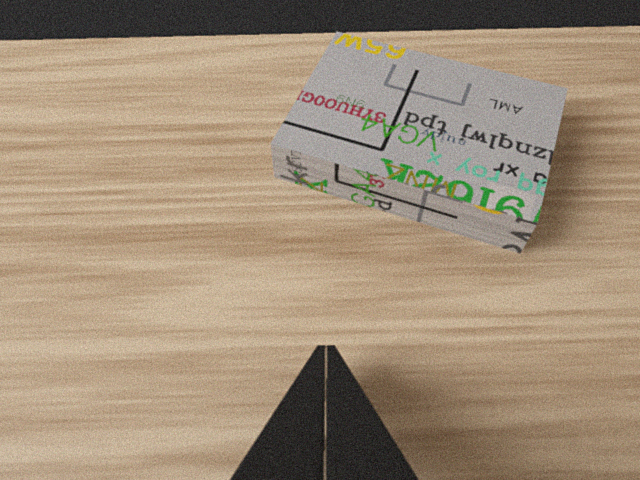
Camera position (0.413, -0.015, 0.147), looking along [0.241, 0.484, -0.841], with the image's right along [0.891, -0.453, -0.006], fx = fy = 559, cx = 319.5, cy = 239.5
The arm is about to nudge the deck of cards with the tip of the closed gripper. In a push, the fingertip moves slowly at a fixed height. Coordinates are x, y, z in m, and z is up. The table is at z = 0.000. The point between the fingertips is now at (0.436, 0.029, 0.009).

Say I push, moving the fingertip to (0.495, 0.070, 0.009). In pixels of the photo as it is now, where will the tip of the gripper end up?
(430, 174)

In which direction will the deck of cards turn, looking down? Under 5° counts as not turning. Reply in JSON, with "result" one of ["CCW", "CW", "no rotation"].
{"result": "CCW"}

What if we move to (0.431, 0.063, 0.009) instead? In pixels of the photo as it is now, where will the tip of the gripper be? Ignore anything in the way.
(254, 270)

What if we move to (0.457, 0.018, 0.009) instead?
(418, 368)
